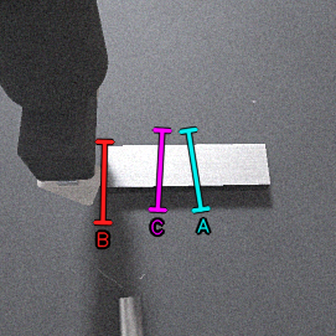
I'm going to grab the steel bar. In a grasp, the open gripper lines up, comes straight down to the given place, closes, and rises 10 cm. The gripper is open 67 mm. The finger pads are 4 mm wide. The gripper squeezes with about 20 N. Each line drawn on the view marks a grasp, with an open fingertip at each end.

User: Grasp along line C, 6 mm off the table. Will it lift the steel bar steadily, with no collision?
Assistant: Yes
